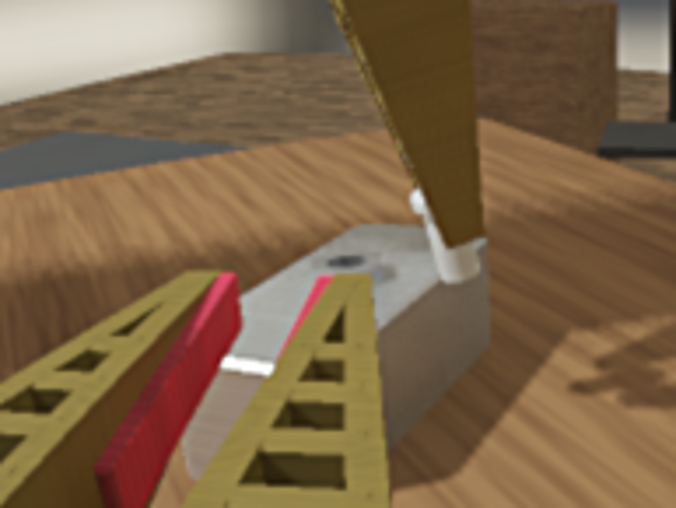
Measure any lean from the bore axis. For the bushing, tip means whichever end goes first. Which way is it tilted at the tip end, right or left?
right
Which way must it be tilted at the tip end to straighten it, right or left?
left
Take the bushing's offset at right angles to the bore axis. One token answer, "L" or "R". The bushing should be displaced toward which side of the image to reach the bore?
L
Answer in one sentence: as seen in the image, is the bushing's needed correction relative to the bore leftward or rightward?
Its needed correction is leftward.
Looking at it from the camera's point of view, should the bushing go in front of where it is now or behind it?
behind
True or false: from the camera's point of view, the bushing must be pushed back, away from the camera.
True
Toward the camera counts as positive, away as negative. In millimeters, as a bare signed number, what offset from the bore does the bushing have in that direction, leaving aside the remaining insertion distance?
13.9
